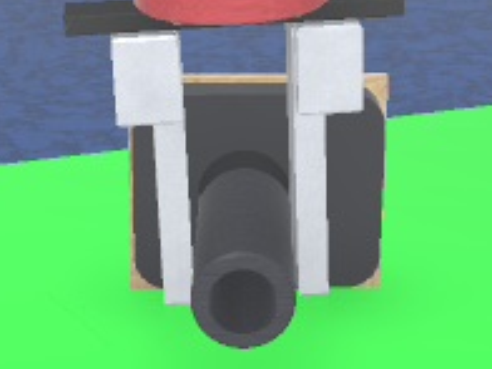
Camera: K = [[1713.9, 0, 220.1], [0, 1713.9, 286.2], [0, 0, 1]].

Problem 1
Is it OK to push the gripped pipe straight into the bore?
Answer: No. Tilt the gripped pipe's back end 3 degrees to the right, pivoting on its tip. Shift the gripped pipe 2.8 mm toward the viewer. Then slide it straight in.
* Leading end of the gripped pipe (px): [244, 212]
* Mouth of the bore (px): [244, 194]
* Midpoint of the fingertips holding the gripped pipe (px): [244, 291]
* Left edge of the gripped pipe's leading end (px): [198, 216]
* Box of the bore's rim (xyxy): [198, 150, 290, 236]
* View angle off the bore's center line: 21 degrees
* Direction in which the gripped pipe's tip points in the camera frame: [0.02, -0.40, 0.92]
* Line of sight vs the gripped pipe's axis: 21 degrees
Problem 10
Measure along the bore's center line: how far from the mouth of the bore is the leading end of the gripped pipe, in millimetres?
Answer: Unclear from this far: roughly 0 to 25 mm. A closer look would help.
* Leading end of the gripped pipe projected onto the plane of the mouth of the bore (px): [243, 201]
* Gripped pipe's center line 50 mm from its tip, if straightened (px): [250, 268]
